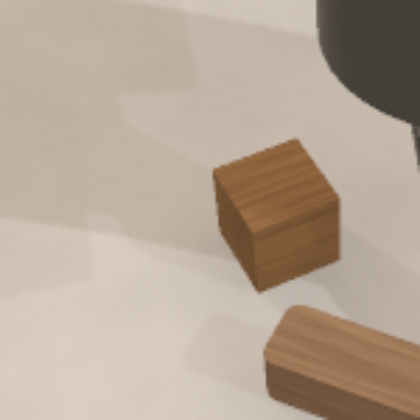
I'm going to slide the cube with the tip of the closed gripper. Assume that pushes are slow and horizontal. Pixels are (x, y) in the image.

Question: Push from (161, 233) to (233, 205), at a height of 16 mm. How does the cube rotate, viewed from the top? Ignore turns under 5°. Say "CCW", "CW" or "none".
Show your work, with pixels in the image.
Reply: In the image, it goes mostly right.
The center of mass is at (277, 215). Projected to the push's height, it's at (277, 209).
The push's line passes above the center of mass.
Pushing right, above the center of mass, turns it clockwise.
Answer: CW
